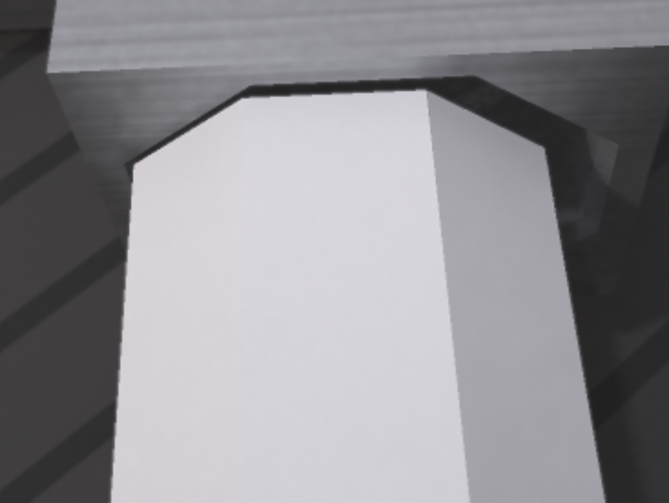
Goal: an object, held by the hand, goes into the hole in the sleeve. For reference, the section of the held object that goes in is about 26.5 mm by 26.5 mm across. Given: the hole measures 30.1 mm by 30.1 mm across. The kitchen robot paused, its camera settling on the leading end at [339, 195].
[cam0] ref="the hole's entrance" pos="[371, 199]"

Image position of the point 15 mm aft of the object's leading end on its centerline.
[351, 428]
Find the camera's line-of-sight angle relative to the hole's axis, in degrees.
65°
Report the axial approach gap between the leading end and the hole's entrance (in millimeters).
0.5 mm
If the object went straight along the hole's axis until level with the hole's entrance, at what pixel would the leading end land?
[339, 189]
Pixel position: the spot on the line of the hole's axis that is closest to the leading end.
[371, 206]
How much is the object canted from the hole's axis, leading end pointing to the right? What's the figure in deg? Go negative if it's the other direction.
-1
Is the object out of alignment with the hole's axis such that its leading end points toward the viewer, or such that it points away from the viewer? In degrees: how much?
away, 1°
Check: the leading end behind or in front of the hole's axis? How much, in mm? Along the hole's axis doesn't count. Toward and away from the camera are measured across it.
in front, 1.8 mm
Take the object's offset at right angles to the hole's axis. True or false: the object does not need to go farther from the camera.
False
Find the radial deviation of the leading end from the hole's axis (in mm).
2.8 mm
